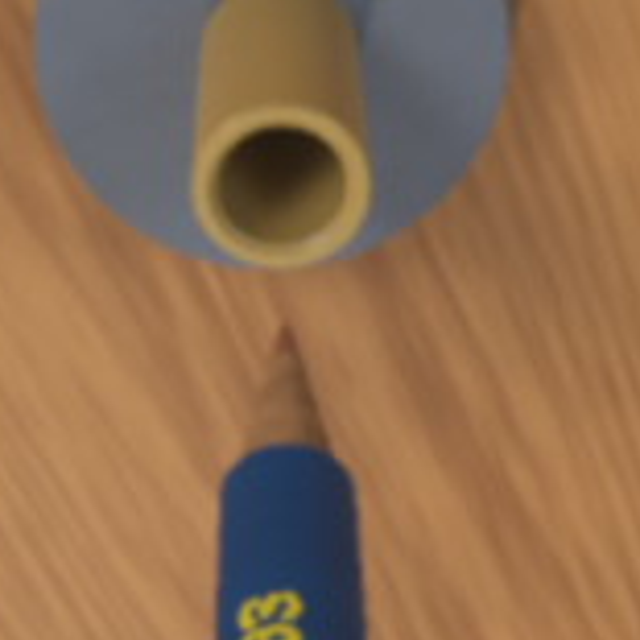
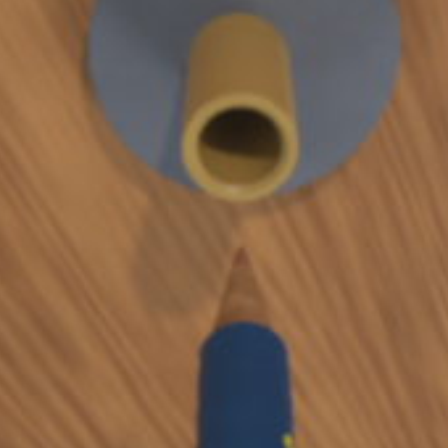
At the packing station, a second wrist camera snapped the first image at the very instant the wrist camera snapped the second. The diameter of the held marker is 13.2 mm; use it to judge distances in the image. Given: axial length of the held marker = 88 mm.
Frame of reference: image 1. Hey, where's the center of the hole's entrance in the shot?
(281, 190)
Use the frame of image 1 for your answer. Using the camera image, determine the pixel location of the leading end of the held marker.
(284, 328)
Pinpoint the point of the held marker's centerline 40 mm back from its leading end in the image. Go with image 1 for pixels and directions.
(289, 560)
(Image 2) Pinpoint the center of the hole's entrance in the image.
(239, 150)
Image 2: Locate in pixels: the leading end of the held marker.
(241, 249)
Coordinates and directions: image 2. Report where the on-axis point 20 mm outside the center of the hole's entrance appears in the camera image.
(240, 199)
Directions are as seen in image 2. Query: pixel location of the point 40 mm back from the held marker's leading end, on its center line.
(244, 397)
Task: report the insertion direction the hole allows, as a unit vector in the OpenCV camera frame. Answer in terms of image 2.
[0.01, -0.62, 0.78]
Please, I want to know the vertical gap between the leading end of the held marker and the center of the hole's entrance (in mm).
35 mm
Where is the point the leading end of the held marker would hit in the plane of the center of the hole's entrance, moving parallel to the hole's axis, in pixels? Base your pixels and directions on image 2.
(239, 156)
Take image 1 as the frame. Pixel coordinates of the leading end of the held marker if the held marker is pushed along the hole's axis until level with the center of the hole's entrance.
(281, 180)
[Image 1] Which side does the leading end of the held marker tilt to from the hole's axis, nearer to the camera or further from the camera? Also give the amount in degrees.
0°
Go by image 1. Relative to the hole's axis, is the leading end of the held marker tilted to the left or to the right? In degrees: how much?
0°
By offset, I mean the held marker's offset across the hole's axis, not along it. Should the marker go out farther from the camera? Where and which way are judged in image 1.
Yes
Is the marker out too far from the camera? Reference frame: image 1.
No
